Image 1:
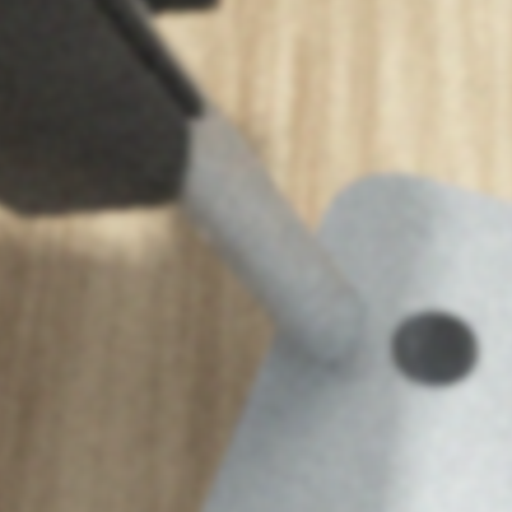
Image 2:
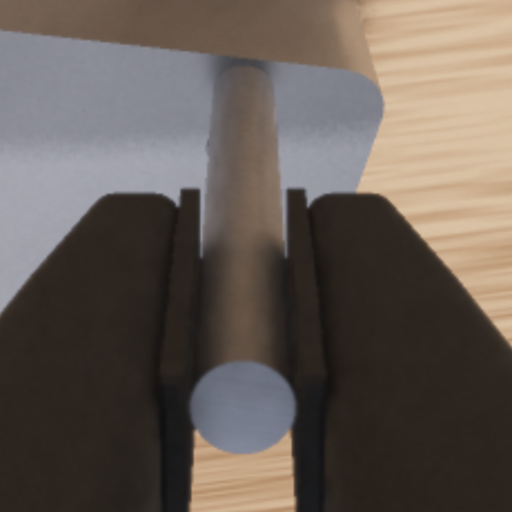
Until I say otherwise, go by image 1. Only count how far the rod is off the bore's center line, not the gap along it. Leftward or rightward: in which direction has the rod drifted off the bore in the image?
Leftward
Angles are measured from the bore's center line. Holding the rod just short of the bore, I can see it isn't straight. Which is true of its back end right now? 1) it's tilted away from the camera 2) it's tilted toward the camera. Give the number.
2
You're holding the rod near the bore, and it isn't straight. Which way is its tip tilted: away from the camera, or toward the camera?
away
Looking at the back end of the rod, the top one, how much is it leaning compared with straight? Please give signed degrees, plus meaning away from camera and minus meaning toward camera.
-5°
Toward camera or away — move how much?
0.7 mm toward the camera.
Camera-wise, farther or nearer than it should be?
Farther
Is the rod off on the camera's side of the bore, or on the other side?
the other side
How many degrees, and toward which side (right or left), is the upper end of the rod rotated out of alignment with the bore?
21° to the left
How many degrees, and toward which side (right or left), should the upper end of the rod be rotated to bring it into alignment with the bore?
21° to the right
